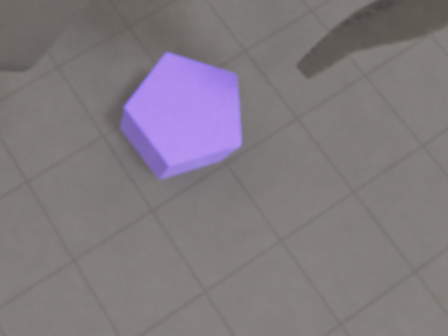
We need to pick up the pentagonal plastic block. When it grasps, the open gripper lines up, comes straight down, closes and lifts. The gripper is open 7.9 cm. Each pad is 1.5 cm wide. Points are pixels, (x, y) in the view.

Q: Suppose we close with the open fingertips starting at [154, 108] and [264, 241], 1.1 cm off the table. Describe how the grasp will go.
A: A finger hits the pentagonal plastic block on the way in.
